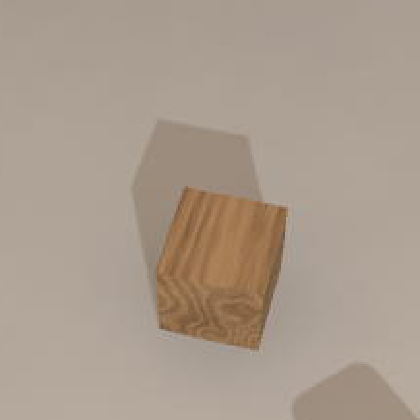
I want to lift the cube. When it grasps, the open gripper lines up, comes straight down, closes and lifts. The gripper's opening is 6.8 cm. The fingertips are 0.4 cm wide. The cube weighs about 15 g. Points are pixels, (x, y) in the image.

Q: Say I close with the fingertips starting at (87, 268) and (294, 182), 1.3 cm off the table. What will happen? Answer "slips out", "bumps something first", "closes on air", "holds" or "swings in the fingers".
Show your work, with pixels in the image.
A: Way in: clear.
The fingers overlap it by 1.6 cm from their tips.
They meet a corner or a slope.
That's too steep for friction to hold.
Answer: slips out
